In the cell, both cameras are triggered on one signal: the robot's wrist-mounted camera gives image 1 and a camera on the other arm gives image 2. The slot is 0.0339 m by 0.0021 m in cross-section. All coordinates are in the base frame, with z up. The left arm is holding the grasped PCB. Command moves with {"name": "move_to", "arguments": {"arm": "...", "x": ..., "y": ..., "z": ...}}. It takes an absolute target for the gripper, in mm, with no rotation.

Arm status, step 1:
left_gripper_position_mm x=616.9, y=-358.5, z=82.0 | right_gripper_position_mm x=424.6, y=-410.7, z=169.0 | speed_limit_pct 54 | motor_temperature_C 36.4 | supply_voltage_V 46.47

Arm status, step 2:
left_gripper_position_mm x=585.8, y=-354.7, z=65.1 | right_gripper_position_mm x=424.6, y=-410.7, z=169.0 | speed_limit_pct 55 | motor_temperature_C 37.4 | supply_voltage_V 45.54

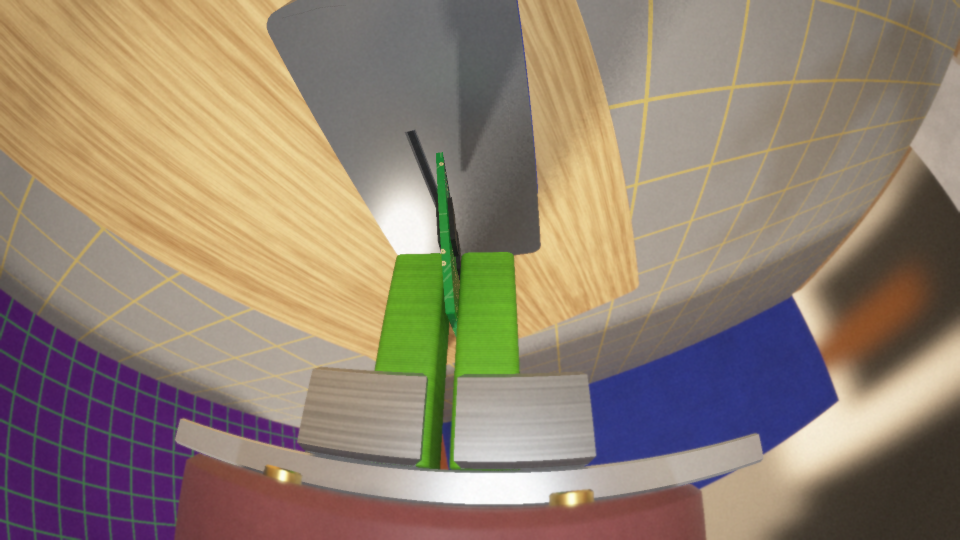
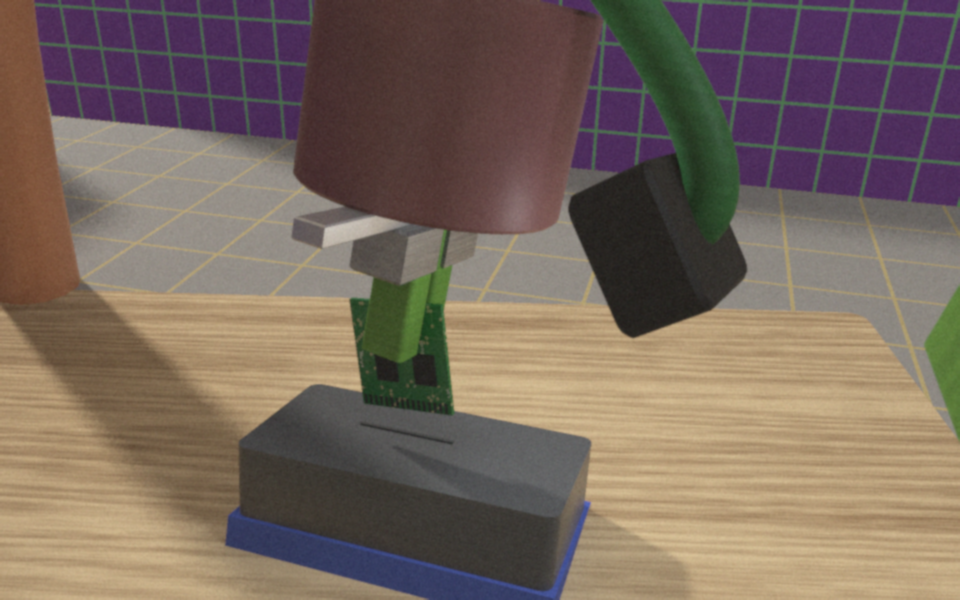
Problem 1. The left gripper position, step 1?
x=616.9, y=-358.5, z=82.0
